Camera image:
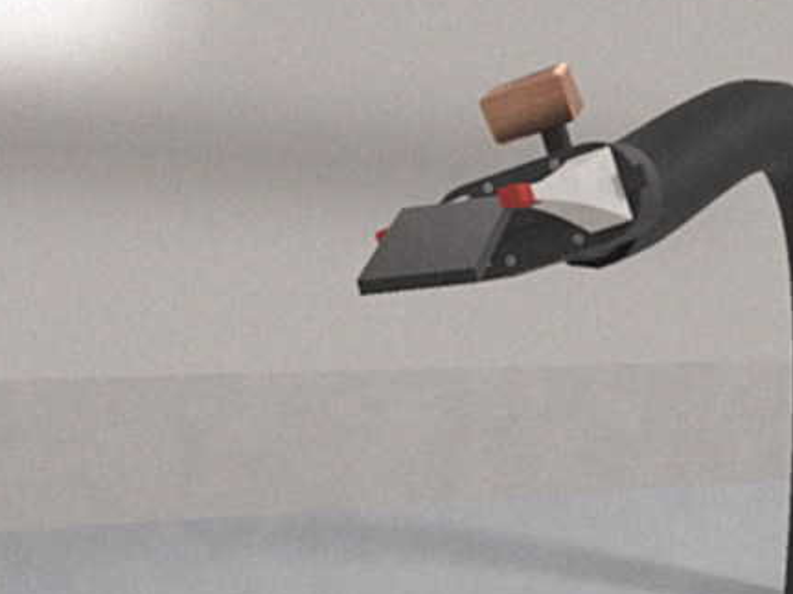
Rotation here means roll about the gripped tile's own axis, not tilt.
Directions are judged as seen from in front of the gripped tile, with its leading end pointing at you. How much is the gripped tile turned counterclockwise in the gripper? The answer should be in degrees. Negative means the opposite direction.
-12
